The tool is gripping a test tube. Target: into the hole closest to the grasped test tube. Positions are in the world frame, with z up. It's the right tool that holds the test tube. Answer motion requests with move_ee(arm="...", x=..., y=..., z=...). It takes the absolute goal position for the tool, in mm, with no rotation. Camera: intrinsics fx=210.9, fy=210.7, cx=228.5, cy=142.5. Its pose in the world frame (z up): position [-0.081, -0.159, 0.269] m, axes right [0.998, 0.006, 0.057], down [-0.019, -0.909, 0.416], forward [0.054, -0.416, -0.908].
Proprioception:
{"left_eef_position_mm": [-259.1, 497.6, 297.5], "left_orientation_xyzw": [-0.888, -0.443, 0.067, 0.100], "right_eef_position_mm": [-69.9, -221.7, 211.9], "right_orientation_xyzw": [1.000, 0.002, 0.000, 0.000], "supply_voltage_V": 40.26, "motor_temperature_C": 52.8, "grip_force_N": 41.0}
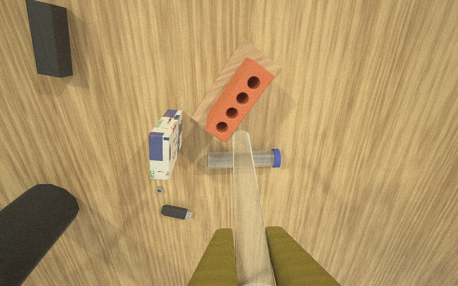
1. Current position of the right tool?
[-69.9, -221.7, 211.9]
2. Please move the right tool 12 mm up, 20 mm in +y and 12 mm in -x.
move_ee(arm="right", x=-81.9, y=-201.7, z=223.9)
